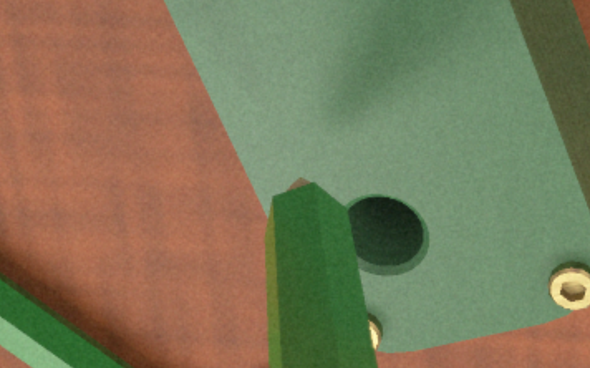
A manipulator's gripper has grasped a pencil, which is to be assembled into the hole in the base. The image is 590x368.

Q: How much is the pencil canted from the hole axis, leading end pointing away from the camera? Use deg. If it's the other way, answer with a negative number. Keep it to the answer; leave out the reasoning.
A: 18
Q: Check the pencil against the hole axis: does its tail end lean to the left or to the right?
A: Right
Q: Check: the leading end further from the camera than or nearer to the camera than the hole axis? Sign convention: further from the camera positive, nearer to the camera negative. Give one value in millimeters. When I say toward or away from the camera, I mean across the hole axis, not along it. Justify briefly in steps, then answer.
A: Leading end at (301, 181), hole at (381, 235)
Gap along the axis ≈ 7.1 mm
Pushed straight in, it lands at (312, 154)
Its miss has a component of 52.4 px nearer to the camera
Scale that way ≈ 6.16 px/mm
Offset = 52.4 / 6.16 = 8.5 mm
So: -8.5
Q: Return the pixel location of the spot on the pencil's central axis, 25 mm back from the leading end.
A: (308, 245)
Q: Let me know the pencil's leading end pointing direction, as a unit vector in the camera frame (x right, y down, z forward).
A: [-0.08, -0.26, 0.96]
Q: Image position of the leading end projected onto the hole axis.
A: (372, 264)
